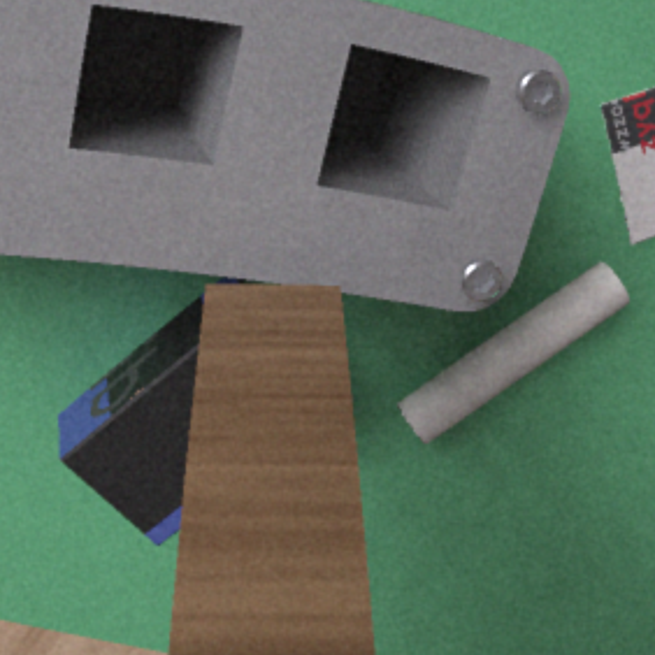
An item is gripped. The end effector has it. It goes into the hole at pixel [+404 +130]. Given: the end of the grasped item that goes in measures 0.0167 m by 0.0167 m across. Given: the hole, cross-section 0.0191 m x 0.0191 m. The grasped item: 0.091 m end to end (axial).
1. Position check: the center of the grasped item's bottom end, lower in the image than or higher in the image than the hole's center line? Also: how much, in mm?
26.4 mm lower
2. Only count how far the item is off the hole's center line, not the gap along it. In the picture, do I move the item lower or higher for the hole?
Move it higher in the picture.
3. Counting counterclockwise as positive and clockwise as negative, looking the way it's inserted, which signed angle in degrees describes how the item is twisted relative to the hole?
13°
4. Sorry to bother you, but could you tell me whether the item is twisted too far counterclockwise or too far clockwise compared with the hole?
Counterclockwise
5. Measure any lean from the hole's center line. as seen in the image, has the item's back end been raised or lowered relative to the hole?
it's been lowered.
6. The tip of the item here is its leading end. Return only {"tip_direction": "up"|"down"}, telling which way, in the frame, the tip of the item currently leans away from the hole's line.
{"tip_direction": "up"}
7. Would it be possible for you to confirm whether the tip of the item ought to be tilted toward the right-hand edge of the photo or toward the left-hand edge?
It ought to be tilted toward the left-hand edge.
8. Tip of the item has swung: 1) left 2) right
2
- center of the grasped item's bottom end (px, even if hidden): [272, 337]
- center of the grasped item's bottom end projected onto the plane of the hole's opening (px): [266, 325]
